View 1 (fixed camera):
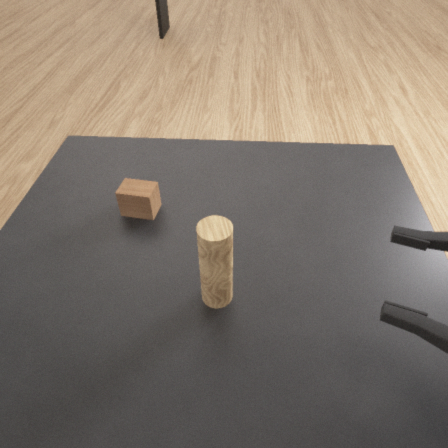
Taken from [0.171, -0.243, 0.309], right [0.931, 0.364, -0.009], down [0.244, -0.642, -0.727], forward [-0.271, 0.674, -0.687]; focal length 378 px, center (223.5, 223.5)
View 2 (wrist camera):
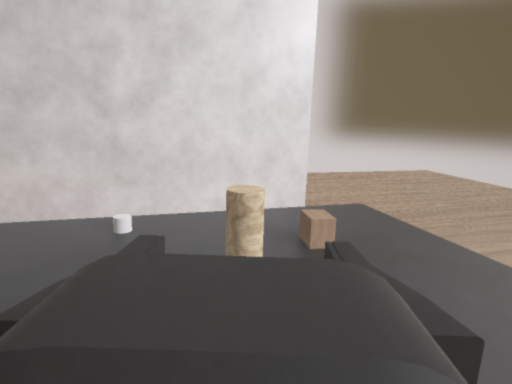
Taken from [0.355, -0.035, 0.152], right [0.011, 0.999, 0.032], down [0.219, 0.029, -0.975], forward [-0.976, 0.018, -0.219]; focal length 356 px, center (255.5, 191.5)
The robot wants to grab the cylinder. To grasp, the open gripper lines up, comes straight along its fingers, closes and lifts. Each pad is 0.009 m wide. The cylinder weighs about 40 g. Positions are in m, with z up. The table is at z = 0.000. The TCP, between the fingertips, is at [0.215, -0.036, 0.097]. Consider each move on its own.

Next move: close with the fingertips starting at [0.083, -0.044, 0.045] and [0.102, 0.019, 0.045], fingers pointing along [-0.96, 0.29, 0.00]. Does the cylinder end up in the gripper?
No.

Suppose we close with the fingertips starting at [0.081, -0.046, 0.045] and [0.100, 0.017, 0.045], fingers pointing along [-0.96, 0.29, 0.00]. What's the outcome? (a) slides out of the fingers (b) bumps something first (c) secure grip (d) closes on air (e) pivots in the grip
b

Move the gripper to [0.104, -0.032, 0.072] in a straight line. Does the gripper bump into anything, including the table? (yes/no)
no

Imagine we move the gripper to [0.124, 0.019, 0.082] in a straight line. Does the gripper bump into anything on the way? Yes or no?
No

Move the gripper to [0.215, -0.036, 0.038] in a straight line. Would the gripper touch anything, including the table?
No.

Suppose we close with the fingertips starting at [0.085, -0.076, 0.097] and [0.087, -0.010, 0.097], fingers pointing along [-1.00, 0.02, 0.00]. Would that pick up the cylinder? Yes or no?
No

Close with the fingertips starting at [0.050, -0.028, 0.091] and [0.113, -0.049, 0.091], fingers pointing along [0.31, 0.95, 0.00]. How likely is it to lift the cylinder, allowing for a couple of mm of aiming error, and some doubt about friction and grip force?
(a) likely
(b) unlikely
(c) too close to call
a
